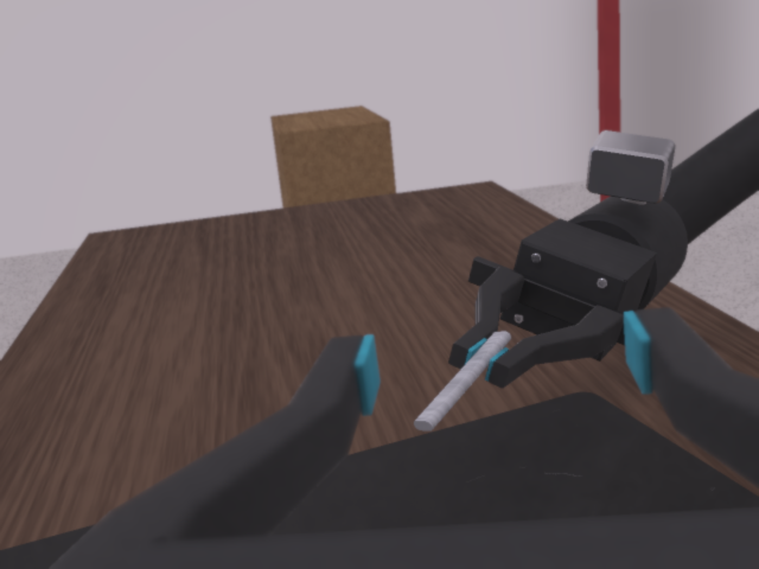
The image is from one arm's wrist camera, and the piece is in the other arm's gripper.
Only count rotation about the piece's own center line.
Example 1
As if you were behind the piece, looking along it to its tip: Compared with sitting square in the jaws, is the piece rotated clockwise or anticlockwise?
clockwise
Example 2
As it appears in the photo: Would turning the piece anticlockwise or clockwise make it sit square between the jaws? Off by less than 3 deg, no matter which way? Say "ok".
clockwise
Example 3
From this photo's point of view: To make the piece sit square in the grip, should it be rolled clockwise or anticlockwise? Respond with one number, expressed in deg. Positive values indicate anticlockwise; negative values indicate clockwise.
-30
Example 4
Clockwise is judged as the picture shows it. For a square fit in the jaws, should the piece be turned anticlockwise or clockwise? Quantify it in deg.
clockwise, 30 deg
